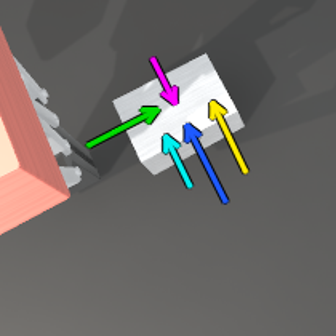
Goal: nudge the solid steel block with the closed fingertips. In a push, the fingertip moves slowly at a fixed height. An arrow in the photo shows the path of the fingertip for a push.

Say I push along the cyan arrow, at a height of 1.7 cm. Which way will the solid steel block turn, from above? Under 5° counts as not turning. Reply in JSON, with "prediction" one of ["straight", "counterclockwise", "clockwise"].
{"prediction": "clockwise"}

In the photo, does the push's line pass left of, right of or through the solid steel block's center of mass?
Left of it

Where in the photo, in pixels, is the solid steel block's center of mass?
(180, 114)

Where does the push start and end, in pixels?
From (189, 185) to (165, 137)
